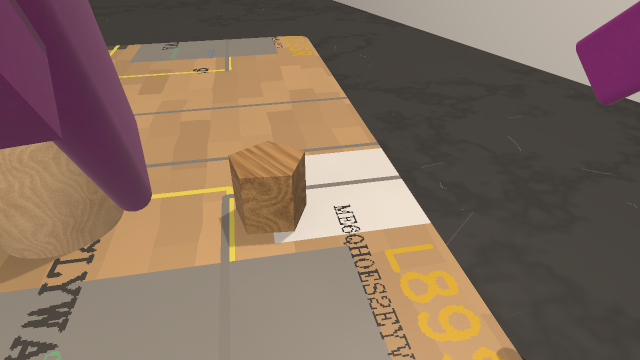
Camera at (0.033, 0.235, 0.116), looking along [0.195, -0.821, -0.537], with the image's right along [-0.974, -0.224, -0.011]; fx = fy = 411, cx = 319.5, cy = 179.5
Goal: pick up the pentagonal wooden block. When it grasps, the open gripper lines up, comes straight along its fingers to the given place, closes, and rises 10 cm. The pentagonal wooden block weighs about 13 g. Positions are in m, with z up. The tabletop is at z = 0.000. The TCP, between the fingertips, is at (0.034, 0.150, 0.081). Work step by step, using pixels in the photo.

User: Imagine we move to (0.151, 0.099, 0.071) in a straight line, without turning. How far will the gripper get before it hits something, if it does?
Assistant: Path of the gripper's tip: (406, 108) to (101, 59)
Height above the table: 0.081 m to 0.071 m
Nothing is in the way.
Answer: All the way
